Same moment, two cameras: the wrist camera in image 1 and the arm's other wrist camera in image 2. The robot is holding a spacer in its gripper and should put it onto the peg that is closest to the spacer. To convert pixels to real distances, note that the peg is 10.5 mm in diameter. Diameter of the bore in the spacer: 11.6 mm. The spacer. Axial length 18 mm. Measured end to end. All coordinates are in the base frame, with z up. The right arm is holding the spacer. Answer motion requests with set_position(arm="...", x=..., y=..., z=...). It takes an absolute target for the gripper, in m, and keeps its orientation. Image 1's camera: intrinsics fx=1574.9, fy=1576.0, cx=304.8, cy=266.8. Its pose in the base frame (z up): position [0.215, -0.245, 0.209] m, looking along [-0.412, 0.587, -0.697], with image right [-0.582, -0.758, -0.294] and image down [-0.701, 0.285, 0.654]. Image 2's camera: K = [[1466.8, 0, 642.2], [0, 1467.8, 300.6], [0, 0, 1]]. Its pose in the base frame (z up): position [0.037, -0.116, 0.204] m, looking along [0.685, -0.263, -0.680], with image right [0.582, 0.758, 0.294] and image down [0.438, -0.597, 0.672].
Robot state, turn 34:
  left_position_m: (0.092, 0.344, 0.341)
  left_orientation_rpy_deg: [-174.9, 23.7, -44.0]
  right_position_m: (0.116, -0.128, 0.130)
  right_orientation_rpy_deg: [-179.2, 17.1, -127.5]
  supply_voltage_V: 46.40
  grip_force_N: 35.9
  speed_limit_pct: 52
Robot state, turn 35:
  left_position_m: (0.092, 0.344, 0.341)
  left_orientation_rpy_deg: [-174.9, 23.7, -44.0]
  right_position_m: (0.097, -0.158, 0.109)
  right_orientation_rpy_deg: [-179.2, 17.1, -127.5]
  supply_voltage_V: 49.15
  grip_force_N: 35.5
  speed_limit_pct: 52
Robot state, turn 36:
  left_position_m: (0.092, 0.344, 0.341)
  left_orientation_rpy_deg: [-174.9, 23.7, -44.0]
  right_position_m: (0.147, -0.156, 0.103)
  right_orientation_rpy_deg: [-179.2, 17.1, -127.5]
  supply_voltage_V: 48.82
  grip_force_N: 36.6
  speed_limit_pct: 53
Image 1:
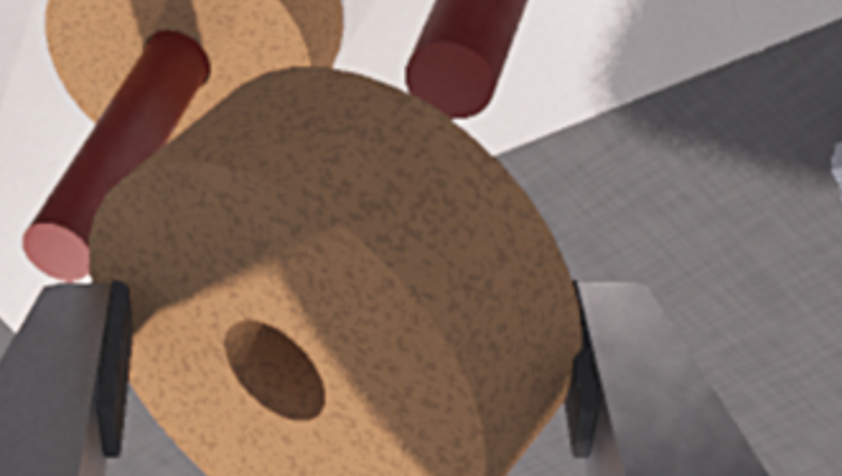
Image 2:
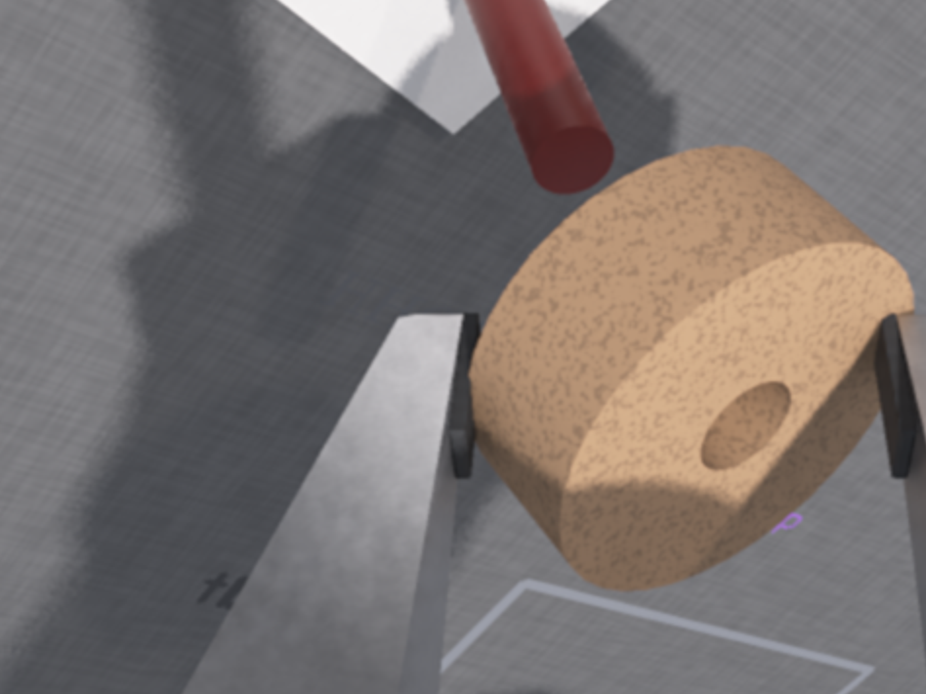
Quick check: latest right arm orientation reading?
[-179.2, 17.1, -127.5]
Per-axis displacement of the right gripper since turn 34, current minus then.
(0.031, -0.028, -0.027)
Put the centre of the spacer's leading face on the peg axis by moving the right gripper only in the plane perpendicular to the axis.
set_position(arm="right", x=0.148, y=-0.157, z=0.103)
